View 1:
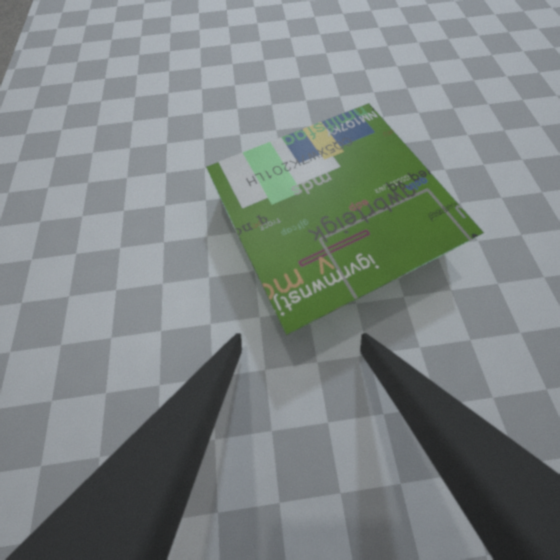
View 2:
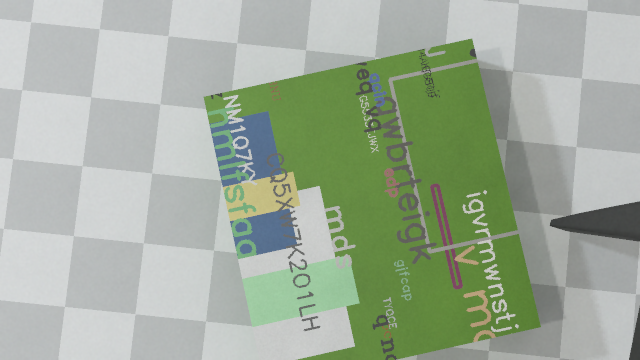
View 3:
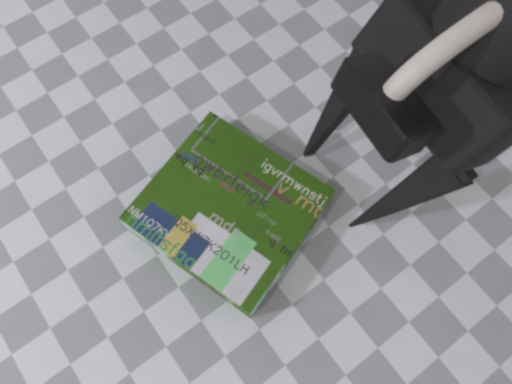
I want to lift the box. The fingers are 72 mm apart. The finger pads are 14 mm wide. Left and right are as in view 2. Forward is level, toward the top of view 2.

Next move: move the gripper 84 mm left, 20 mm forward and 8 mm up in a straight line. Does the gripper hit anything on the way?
Yes
